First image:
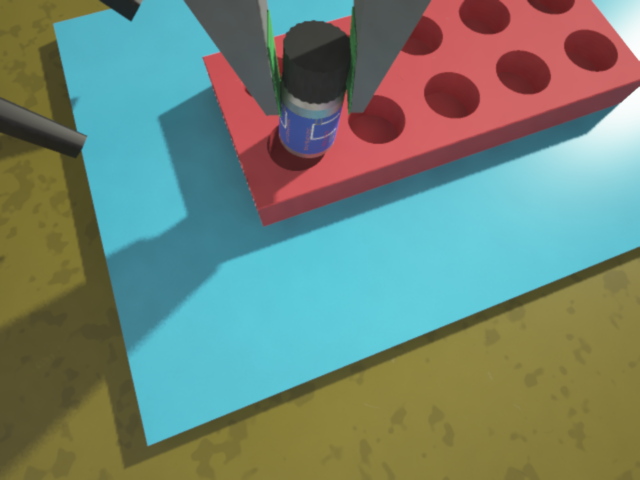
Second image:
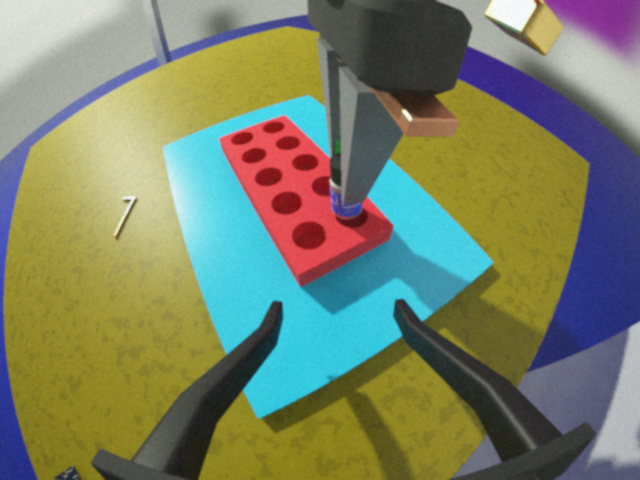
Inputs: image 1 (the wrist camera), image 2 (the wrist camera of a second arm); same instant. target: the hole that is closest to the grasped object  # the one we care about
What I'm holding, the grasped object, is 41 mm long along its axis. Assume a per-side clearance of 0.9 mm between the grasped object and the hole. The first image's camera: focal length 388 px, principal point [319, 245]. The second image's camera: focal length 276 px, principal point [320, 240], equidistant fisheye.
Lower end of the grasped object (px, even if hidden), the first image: [306, 137]
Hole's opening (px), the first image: [296, 144]
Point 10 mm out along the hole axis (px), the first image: [295, 128]
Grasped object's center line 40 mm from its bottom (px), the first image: [318, 47]
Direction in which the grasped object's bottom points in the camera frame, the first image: [-0.11, 0.37, 0.92]
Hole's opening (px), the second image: [351, 214]
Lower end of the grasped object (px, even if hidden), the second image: [347, 210]
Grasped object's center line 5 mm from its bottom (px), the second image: [347, 205]
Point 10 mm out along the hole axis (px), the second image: [352, 205]
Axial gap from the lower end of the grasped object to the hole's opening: 1 mm
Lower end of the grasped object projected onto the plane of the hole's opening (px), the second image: [346, 211]
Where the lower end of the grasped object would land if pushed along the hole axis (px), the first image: [306, 139]

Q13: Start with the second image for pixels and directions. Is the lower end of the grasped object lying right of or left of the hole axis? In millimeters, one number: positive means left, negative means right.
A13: 3

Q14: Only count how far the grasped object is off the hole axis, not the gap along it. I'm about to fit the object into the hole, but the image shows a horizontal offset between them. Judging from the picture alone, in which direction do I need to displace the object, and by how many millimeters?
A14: Right, 3 mm.

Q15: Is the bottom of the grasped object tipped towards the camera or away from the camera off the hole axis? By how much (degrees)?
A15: Towards, 4°

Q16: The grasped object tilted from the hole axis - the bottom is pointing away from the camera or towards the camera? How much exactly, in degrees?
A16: Towards, 4°

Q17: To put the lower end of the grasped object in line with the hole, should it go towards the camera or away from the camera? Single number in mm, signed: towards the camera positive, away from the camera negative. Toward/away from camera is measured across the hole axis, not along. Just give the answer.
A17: 3

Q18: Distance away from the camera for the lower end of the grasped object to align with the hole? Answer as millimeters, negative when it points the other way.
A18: -3

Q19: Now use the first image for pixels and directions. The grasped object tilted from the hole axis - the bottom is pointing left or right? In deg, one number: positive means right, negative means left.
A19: -5
